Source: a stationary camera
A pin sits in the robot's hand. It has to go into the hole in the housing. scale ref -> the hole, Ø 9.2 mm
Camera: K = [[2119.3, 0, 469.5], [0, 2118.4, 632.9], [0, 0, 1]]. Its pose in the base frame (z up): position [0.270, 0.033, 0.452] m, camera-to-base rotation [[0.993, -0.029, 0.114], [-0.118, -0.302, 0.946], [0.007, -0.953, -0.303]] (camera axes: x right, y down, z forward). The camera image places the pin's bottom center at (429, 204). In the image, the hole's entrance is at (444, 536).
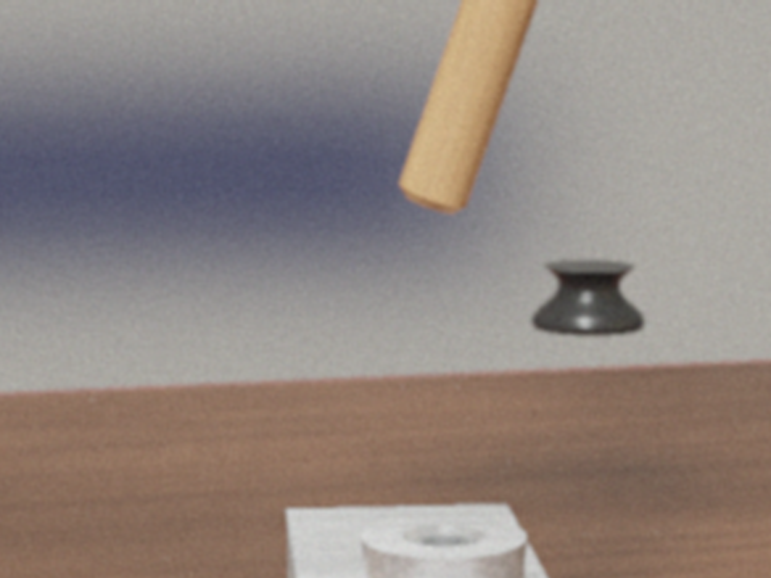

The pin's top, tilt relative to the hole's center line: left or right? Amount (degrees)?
right, 19°

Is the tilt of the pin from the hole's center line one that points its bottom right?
no

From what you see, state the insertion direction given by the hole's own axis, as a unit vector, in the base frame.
[0.00, 0.00, -1.00]

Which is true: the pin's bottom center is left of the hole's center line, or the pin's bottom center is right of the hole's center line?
left

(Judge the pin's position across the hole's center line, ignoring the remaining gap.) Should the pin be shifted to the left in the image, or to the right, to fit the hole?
It should be shifted to the right.

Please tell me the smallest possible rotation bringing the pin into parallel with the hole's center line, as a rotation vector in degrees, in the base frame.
[-5, -19, 0]

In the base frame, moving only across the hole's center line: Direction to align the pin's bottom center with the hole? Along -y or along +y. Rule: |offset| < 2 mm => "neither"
neither

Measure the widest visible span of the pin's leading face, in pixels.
51 px

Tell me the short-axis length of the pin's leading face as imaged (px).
8 px

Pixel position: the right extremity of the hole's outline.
(478, 536)

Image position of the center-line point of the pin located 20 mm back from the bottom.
(483, 48)

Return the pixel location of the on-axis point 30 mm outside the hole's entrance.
(444, 308)

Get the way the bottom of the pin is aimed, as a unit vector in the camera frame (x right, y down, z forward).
[-0.33, 0.88, 0.33]

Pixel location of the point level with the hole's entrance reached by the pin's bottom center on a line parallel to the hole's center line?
(429, 535)

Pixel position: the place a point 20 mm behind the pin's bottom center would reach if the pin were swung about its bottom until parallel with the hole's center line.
(430, 38)
